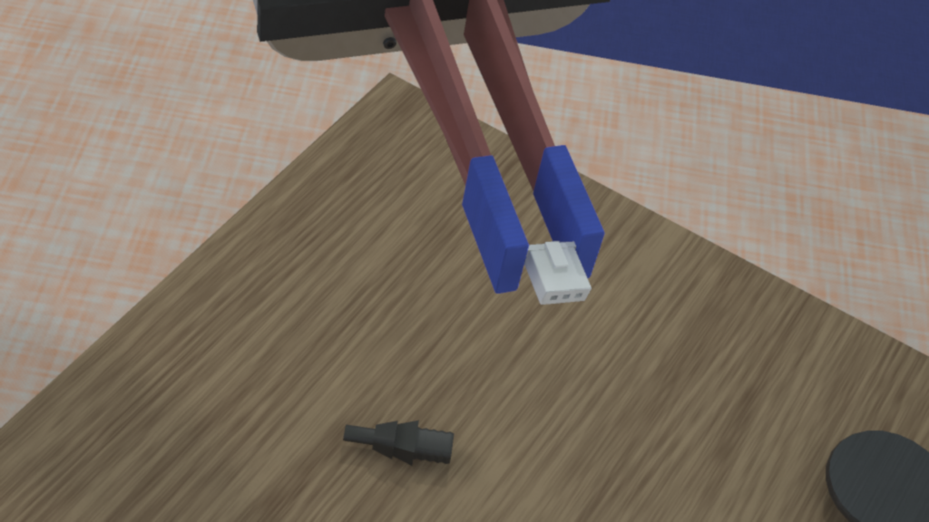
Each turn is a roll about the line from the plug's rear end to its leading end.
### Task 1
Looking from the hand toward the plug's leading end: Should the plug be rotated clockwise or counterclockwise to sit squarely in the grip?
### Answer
clockwise
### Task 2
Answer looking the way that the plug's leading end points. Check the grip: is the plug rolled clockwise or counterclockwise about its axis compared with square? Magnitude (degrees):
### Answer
counterclockwise, 8°
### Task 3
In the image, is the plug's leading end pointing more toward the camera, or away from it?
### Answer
toward
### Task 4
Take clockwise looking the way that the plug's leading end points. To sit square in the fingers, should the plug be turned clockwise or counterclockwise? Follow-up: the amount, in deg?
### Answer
clockwise, 8°
